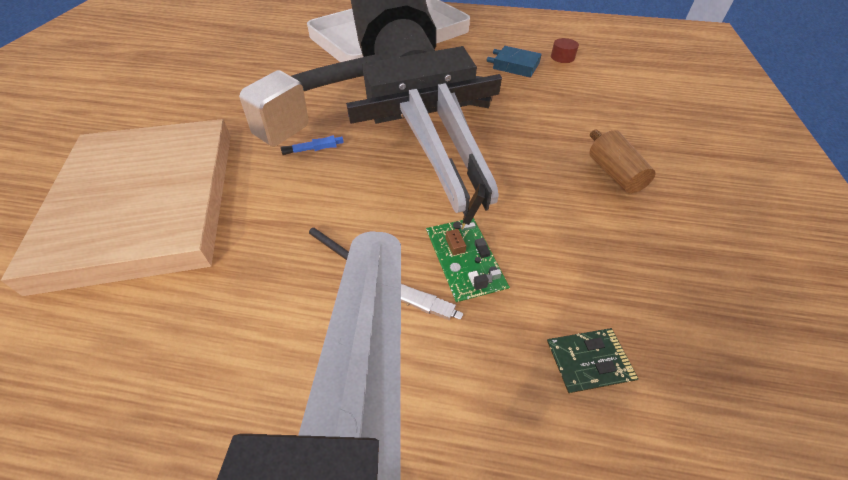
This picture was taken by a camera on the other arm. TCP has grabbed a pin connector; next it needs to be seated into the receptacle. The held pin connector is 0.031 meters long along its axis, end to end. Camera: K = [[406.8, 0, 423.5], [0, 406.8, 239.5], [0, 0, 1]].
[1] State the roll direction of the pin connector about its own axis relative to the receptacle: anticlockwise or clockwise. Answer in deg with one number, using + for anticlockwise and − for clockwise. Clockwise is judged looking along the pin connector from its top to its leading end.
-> -29.3

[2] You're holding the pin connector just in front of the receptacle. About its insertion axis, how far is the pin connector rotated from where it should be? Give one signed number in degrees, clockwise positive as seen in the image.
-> +29.3°

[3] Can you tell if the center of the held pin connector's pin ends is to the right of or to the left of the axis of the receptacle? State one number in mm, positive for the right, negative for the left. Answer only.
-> +3.5

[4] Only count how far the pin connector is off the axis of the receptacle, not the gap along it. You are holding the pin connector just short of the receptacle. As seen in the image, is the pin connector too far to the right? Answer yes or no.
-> Yes

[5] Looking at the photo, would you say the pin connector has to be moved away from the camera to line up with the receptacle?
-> Yes

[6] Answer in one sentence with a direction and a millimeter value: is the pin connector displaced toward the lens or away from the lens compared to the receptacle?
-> It is displaced 1.8 mm toward the lens.

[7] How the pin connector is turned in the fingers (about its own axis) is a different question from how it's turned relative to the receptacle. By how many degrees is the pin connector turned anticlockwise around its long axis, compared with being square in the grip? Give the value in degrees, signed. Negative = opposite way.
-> -29.8

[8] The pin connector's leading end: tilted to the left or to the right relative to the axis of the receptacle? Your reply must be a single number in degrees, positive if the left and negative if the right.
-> +16.7

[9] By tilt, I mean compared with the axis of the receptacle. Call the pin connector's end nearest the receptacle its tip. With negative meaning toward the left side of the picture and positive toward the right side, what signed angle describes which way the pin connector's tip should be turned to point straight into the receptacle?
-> +16.7°

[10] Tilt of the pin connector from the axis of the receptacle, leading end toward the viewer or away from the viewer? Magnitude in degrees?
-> 4.1° toward

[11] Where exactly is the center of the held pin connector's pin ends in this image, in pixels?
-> (462, 225)

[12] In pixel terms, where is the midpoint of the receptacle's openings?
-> (456, 238)

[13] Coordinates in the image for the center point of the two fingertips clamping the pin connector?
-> (478, 204)

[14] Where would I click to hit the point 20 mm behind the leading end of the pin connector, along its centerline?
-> (475, 203)

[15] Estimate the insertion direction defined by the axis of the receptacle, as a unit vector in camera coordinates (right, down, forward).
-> [-0.01, 0.64, 0.77]

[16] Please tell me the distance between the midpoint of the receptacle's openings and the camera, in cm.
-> 27.5 cm

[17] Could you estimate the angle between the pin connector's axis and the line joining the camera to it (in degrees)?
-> 48.9

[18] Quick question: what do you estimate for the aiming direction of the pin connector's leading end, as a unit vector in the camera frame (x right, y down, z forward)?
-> [-0.30, 0.63, 0.71]

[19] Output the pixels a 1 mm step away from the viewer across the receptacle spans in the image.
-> 1.1

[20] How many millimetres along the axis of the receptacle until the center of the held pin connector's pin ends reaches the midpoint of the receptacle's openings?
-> 15.7 mm

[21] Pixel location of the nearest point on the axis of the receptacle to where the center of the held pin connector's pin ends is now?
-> (457, 222)

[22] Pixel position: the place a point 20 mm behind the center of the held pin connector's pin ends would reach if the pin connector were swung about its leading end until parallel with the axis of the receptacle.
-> (465, 202)

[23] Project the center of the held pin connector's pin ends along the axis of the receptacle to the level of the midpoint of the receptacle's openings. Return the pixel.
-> (460, 240)

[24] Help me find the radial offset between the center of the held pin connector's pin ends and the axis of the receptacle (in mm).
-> 3.9
